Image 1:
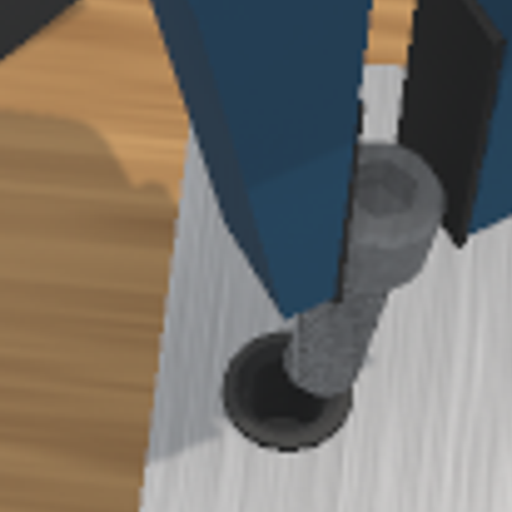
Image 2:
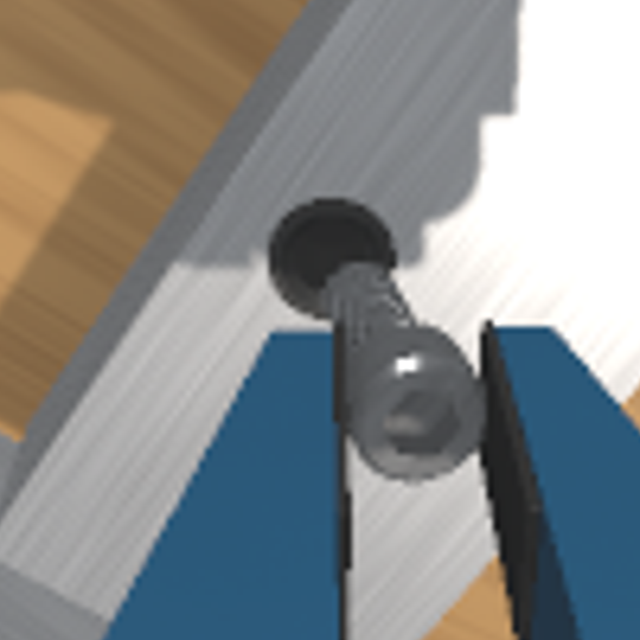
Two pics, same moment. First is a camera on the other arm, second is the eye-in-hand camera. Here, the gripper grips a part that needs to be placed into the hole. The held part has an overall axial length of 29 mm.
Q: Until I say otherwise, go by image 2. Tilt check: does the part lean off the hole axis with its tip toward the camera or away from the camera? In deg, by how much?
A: away, 1°
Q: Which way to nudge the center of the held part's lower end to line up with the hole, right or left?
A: left
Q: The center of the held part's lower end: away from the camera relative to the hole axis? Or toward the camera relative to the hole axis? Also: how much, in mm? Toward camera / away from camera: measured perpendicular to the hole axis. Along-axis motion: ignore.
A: away, 1.7 mm
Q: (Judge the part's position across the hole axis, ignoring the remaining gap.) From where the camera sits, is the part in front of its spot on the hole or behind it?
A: behind
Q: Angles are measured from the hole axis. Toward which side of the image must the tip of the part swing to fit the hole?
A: Right
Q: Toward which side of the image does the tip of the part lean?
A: Left
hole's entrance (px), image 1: (288, 388)
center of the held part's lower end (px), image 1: (322, 365)
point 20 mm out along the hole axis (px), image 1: (297, 290)
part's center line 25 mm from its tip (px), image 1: (372, 216)
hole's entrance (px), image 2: (331, 262)
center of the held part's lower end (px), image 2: (359, 295)
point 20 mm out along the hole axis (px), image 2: (333, 344)
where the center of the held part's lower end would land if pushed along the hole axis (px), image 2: (357, 276)
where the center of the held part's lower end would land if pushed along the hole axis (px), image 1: (319, 389)
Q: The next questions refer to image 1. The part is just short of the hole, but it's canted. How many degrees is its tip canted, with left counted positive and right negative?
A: +7°
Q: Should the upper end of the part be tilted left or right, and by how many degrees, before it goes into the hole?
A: Left, 7 degrees
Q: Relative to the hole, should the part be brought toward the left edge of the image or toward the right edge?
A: It should be brought toward the left edge.
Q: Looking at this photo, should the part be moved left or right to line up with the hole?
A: It should be moved left.
